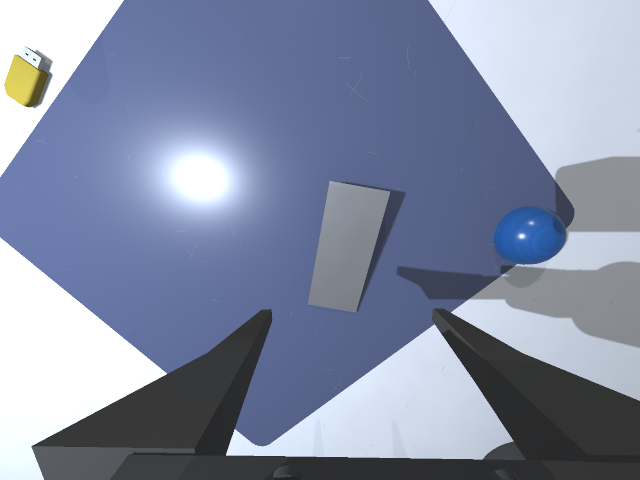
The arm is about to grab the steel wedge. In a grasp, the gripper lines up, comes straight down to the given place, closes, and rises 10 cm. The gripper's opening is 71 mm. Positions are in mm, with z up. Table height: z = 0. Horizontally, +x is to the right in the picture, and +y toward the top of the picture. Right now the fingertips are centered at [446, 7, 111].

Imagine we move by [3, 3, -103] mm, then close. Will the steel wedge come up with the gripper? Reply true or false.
true

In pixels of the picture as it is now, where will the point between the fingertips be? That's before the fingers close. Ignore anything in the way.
[342, 248]

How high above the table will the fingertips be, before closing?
8 mm
